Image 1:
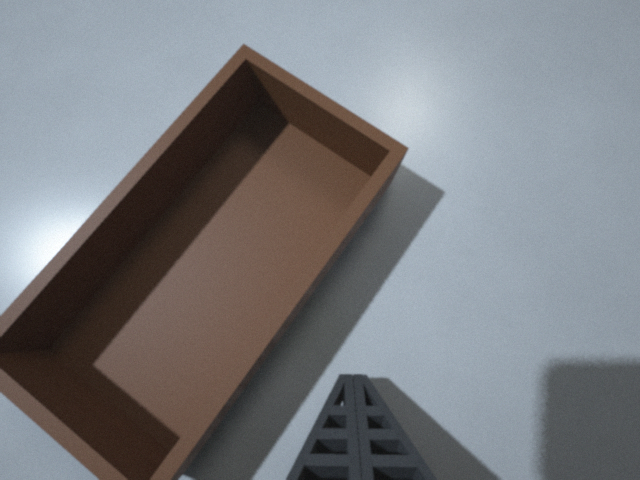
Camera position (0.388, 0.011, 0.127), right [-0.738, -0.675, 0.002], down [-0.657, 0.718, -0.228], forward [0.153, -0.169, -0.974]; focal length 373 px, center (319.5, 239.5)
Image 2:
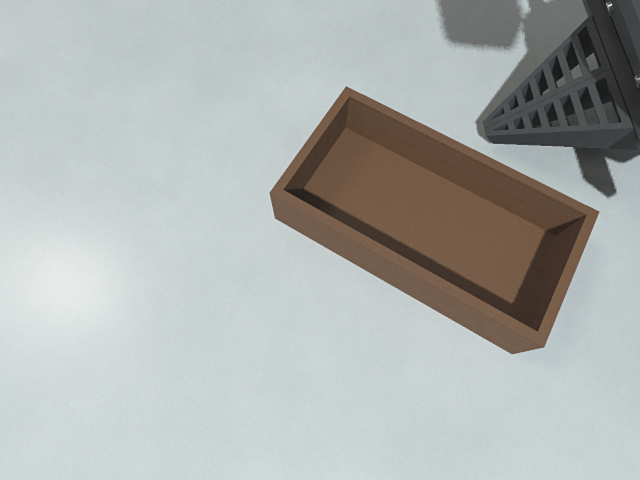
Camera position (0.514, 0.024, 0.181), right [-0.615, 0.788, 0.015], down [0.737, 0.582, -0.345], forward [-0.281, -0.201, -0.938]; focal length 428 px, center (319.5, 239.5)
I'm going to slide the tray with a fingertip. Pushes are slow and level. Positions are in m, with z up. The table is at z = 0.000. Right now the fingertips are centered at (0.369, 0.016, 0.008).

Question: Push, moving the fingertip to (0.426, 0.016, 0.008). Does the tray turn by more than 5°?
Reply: No.
